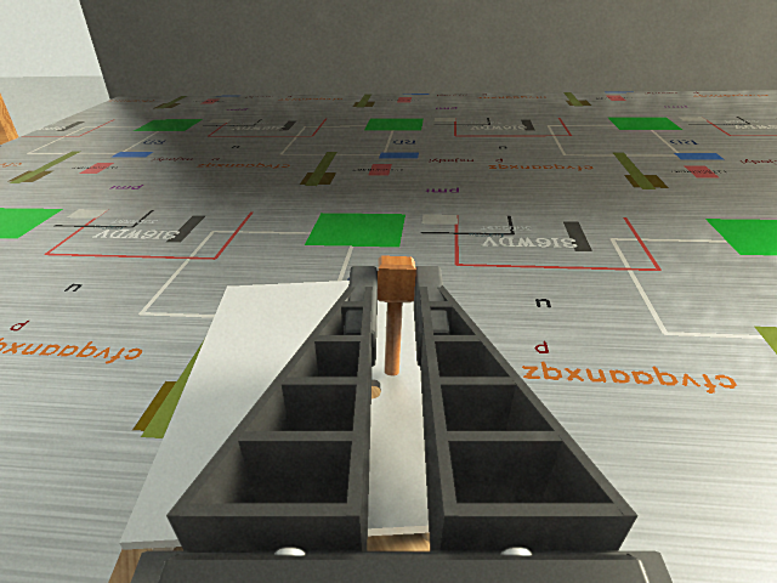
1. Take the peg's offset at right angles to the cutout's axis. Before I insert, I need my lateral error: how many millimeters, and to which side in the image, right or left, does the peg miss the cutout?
6.5 mm, right

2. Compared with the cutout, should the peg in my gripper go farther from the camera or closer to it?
It should go closer to the camera.

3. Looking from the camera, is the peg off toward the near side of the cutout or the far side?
Far side

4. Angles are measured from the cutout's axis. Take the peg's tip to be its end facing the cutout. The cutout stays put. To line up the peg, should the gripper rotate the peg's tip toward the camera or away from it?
Rotate the tip 13.0° away from the camera.

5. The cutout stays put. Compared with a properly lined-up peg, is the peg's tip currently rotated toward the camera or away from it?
The tip is rotated 13.0° toward the camera.

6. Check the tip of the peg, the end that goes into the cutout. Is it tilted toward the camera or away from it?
Toward the camera

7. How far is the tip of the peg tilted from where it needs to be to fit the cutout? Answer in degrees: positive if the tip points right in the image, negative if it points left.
-4.6°
